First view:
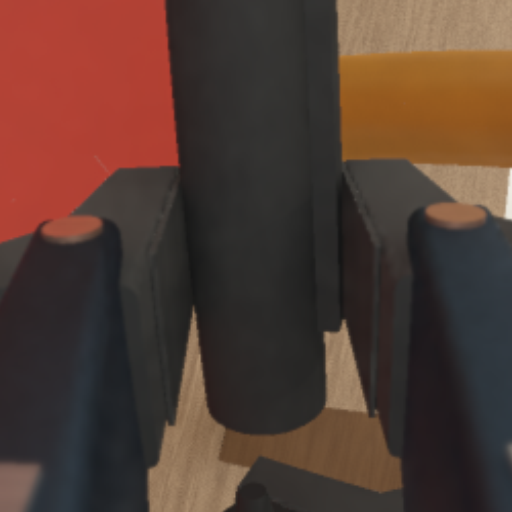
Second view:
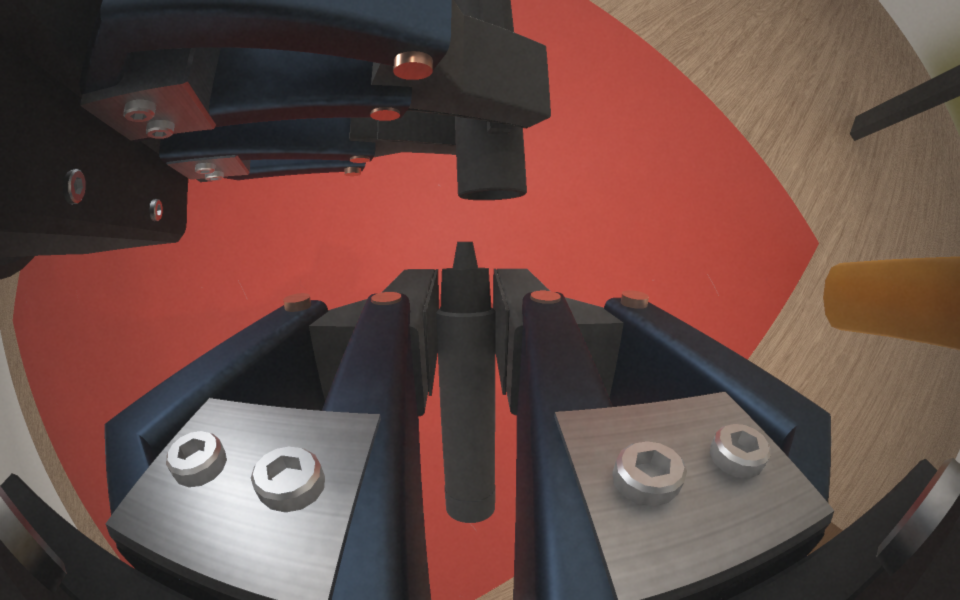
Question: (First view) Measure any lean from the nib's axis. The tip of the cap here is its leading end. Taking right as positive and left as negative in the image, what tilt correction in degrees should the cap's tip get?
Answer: -1.7°
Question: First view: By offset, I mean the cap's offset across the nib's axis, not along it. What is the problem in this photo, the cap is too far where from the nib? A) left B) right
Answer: B
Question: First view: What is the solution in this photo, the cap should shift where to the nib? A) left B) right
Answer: A
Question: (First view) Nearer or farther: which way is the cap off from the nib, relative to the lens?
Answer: Farther
